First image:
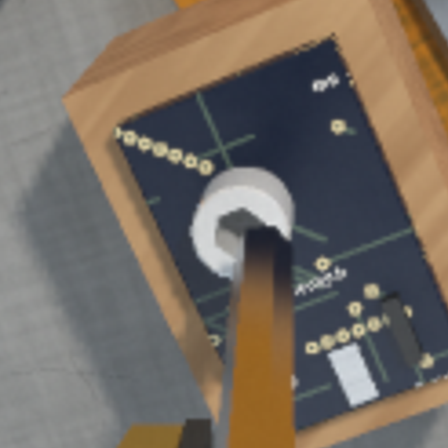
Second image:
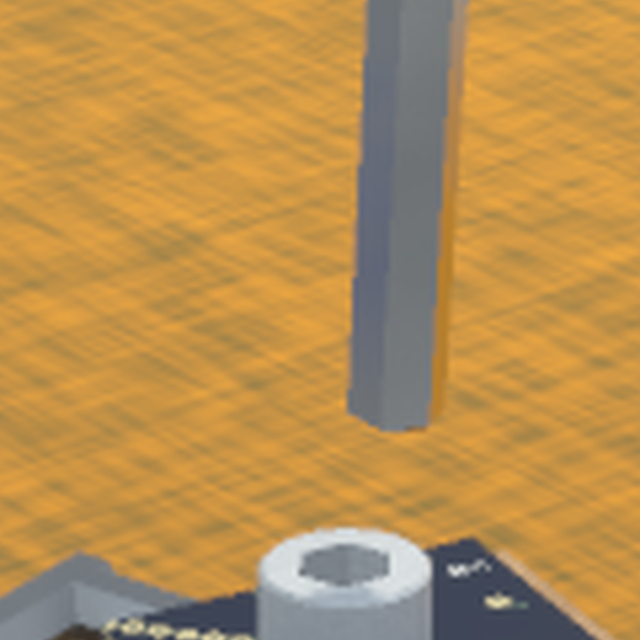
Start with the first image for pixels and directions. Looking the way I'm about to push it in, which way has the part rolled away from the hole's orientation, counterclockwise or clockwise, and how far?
Clockwise, 16°.
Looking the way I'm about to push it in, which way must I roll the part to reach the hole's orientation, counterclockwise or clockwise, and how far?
Counterclockwise, 16°.
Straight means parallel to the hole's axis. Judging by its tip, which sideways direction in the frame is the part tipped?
Left
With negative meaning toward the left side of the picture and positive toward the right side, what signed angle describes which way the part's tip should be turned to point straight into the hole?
+3°
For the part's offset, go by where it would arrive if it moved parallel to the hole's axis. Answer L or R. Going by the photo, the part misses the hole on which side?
R
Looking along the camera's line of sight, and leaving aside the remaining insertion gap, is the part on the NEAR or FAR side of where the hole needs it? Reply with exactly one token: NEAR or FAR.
NEAR
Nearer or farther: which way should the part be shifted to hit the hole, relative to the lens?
Farther
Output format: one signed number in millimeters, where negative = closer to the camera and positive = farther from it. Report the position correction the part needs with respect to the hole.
3
